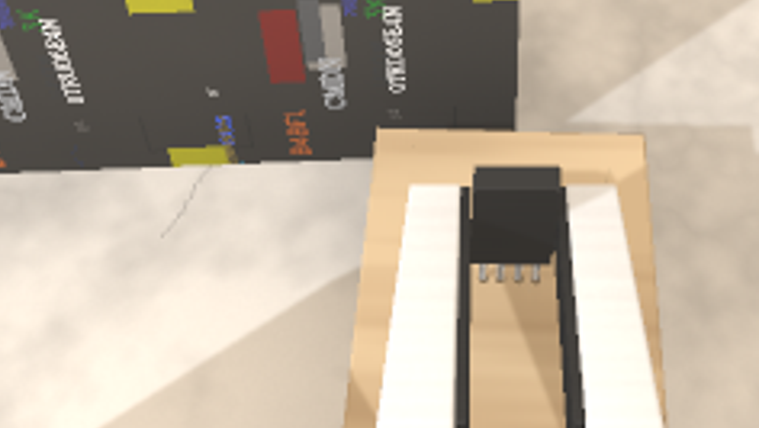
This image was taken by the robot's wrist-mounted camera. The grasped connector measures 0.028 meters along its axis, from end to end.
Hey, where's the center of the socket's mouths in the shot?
(509, 278)
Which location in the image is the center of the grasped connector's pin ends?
(508, 276)
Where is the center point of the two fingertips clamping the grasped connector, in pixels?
(512, 215)
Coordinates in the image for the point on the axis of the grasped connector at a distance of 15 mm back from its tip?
(513, 226)
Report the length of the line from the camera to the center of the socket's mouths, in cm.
19.1 cm
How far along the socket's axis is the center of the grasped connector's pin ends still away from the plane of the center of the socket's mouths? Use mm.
0.3 mm
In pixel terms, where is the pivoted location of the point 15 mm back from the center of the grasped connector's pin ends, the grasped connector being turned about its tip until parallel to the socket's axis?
(510, 218)
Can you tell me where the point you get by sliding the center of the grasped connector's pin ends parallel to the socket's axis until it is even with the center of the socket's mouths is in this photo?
(508, 277)
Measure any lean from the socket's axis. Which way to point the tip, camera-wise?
Toward the camera.
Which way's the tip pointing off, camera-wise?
Away from the camera.
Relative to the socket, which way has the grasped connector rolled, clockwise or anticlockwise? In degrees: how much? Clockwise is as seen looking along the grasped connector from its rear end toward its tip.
2° anticlockwise
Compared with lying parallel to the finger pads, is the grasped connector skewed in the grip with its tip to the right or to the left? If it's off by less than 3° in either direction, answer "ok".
ok
